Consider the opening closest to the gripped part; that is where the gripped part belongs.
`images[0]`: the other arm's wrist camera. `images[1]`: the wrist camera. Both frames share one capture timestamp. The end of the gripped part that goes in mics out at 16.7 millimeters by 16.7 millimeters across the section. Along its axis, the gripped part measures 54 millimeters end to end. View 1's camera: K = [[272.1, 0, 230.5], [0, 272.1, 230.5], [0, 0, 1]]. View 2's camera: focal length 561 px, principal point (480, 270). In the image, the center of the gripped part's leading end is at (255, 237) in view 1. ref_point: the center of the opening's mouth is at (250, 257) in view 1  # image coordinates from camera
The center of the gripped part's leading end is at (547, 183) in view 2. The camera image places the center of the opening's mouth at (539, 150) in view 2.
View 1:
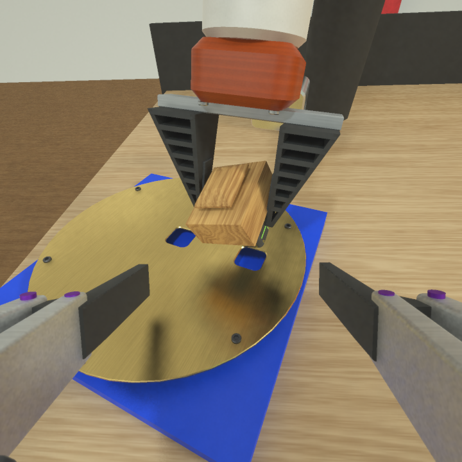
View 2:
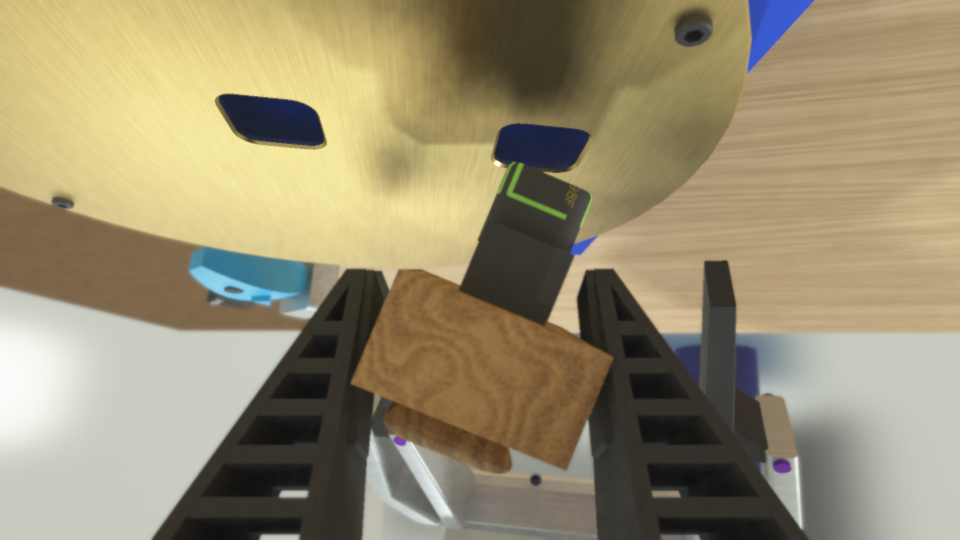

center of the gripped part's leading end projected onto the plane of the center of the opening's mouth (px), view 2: (548, 130)
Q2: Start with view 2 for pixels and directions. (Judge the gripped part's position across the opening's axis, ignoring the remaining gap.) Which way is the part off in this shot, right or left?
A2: It's off to the right.
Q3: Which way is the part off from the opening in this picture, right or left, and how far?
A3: Right, 1.7 mm
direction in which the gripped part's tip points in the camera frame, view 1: [0.43, 0.59, 0.69]
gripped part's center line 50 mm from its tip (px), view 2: (448, 422)
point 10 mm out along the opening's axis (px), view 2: (538, 193)
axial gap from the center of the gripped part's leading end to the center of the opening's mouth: 11.6 mm
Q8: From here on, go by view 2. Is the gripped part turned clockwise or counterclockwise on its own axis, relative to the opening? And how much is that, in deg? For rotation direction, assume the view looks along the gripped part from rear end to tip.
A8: counterclockwise, 1 degree
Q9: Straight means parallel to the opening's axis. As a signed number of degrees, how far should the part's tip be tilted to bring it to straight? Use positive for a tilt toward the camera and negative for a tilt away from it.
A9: -14°
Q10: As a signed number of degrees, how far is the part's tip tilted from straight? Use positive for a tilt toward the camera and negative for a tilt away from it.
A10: +14°
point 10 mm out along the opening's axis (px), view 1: (250, 247)
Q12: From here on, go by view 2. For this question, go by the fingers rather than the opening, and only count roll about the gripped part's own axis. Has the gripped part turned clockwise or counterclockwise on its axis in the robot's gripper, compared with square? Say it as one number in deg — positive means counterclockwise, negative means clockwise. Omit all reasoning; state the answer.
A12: -2
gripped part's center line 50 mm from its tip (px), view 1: (221, 184)
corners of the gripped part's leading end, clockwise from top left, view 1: (248, 227), (269, 227), (262, 248), (241, 246)
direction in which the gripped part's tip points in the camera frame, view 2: [0.38, -0.92, 0.01]
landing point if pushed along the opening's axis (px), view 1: (255, 249)
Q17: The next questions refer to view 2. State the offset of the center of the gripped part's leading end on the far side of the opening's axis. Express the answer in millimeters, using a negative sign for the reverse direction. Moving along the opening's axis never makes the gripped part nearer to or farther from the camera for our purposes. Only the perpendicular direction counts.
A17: -8.1
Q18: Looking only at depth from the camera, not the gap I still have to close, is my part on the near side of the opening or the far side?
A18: It's on the near side.
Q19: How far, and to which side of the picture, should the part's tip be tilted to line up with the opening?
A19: 21° to the left
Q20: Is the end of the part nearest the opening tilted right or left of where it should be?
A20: right
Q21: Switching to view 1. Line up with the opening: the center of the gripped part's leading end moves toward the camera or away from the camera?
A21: toward
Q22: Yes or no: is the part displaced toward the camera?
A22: No
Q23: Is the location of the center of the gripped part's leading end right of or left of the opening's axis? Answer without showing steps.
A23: right
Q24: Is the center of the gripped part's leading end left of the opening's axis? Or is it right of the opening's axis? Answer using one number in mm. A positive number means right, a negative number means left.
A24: 2.9
